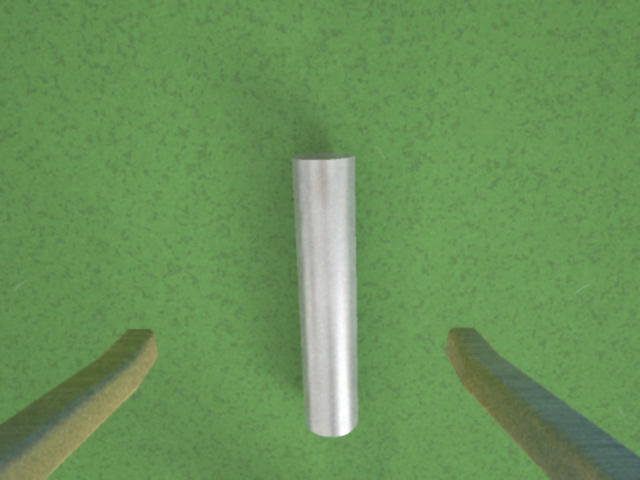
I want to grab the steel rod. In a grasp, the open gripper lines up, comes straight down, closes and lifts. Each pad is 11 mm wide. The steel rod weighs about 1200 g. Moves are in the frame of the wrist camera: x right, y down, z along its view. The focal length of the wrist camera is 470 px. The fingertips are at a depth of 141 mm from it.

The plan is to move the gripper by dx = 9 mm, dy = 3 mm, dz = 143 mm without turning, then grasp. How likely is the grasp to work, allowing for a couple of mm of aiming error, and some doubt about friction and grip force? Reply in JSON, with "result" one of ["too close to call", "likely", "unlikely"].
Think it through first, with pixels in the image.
Open fingertips: (254, 296) and (398, 296)
Their height above the table: 13 mm
Way in: clear.
The fingers overlap it by 21 mm from their tips.
Width at the pads: 34 mm
Once gripped, the pads press on it head-on.
Weight: about 1200 g
Center of mass: (327, 298), 0 mm horizontally from the middle of where it's gripped
The pads can hold that.
Answer: {"result": "likely"}

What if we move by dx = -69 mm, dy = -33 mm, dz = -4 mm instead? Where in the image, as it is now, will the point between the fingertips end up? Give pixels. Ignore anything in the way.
(62, 233)

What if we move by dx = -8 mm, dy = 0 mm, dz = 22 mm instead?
(282, 330)
